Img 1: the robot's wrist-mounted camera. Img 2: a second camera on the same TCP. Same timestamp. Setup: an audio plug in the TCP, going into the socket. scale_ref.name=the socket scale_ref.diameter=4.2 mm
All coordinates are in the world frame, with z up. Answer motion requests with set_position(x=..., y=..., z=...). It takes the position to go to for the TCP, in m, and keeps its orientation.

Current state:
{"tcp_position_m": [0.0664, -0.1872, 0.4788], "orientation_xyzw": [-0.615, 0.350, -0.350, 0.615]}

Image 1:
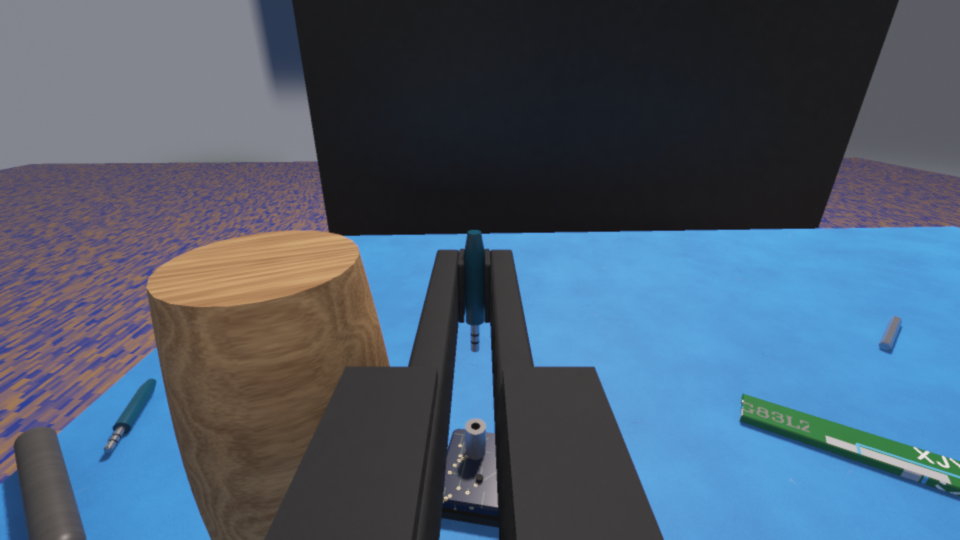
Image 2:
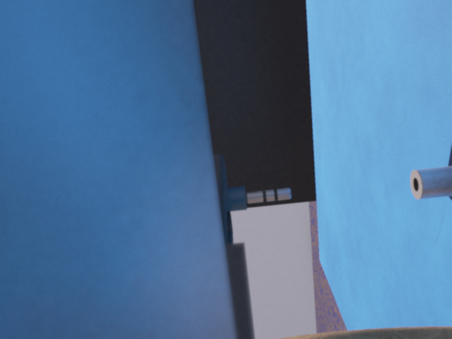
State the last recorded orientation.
[-0.615, 0.350, -0.350, 0.615]
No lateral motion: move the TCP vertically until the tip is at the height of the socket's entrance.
set_position(x=0.0664, y=-0.1872, z=0.4417)
